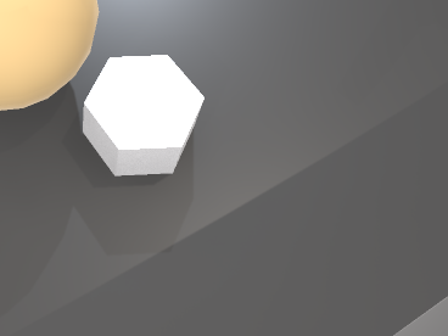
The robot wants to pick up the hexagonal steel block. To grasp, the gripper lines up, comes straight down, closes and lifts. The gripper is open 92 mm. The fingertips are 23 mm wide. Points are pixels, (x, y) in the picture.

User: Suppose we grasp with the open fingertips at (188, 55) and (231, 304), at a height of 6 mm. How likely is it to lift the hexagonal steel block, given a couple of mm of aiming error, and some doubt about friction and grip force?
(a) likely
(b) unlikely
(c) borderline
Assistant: c
